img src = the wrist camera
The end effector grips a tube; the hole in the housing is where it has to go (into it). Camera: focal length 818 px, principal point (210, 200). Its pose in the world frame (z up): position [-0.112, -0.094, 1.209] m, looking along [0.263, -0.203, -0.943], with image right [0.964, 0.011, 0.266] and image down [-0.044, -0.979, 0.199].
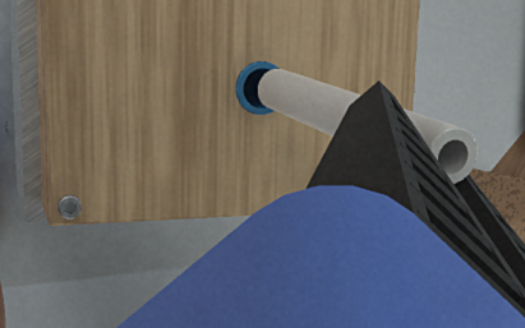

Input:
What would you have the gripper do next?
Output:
Swing the tube's back end 4 degrees toward the top of the picture and 5 degrees toward the viewer, pivoting on its leading end. Shift the tube 0.0007 m toward the bottom of the picture and 0.0006 m toward the viewer. Then push it straight in.
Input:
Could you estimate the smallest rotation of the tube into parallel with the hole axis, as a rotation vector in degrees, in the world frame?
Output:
[-5, -4, 0]
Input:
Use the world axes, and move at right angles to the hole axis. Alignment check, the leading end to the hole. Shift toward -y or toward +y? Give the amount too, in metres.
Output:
-y, 0.0005 m
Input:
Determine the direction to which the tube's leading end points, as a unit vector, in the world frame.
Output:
[-0.07, 0.09, -0.99]
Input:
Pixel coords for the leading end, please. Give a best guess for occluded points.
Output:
(276, 89)
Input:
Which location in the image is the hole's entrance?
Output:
(262, 88)
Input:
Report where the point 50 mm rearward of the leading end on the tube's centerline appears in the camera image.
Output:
(369, 124)
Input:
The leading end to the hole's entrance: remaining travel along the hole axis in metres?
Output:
0.0100 m
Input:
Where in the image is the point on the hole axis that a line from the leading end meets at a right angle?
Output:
(274, 91)
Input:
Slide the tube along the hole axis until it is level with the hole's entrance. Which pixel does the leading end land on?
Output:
(264, 86)
